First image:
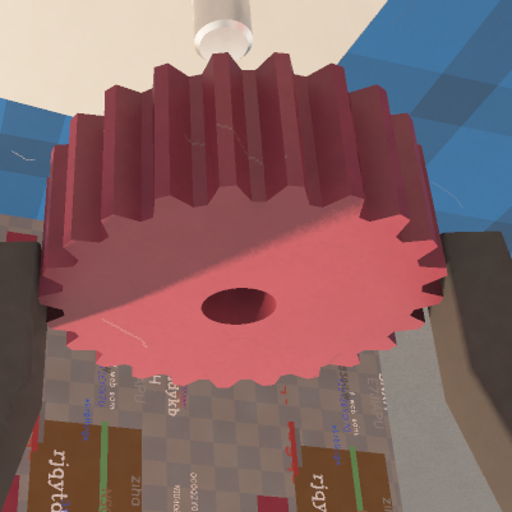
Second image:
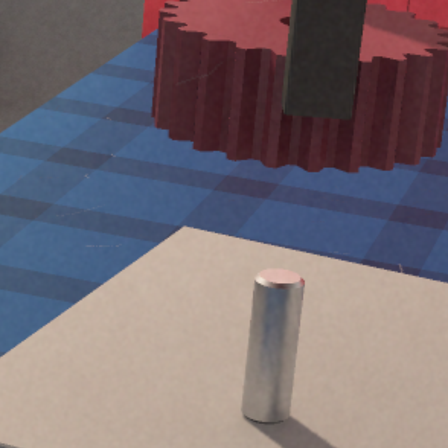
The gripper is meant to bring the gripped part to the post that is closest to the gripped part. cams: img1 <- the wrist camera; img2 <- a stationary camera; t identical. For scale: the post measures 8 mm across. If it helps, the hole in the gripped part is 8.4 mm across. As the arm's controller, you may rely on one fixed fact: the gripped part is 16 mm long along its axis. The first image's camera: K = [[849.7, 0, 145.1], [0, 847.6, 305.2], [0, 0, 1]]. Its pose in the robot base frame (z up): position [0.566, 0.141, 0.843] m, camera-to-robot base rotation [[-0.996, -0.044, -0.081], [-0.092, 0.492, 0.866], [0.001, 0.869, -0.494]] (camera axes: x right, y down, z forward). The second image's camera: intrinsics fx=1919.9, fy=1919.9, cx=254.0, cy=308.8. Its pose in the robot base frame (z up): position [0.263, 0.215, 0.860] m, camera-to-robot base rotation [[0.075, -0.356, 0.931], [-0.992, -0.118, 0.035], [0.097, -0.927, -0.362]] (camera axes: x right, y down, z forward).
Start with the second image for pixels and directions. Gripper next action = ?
It's lined up and straight, so guide it straight on.
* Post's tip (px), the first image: (223, 46)
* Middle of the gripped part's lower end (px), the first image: (231, 189)
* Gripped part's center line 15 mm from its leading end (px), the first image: (238, 295)
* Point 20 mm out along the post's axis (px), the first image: (231, 161)
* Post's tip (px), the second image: (280, 276)
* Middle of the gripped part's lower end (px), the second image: (296, 128)
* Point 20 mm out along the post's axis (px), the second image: (293, 155)
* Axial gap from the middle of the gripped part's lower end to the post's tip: 24.3 mm
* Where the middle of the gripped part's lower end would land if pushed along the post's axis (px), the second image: (280, 275)
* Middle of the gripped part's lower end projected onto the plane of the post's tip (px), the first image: (222, 46)
